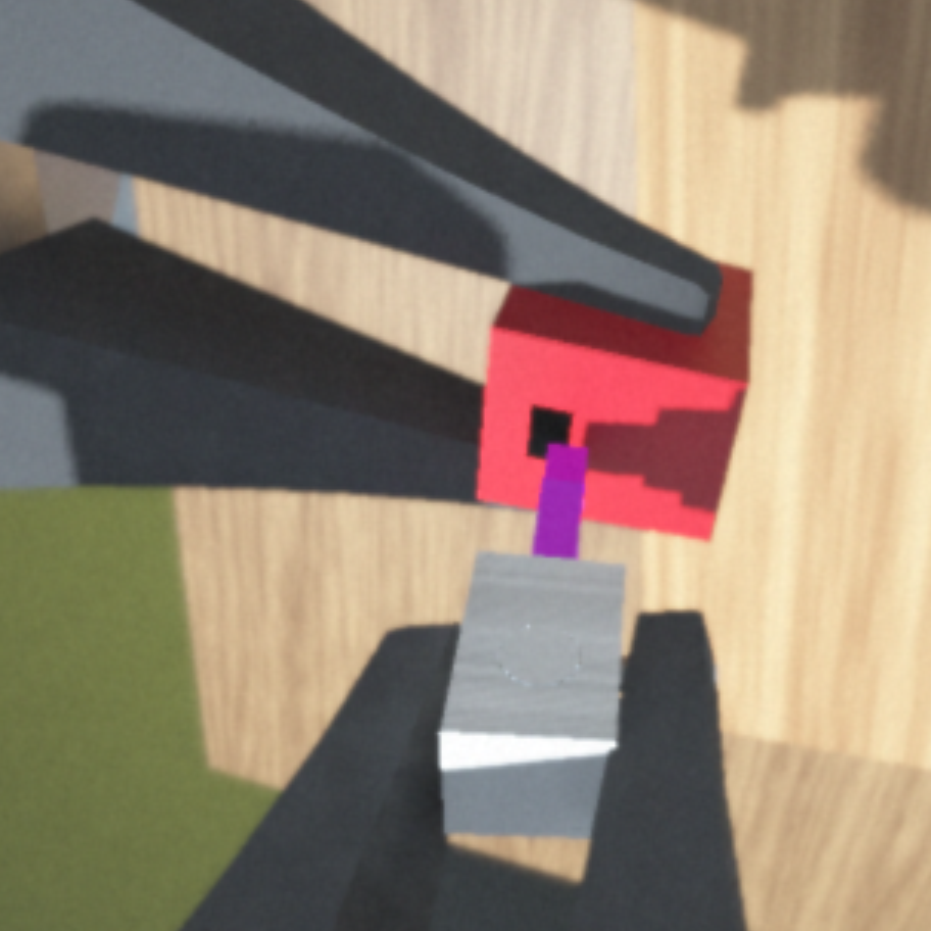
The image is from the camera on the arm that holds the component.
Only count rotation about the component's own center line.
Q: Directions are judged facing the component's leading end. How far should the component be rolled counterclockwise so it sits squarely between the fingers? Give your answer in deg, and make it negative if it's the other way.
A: -17
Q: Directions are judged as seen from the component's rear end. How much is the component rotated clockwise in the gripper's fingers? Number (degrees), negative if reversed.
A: 17
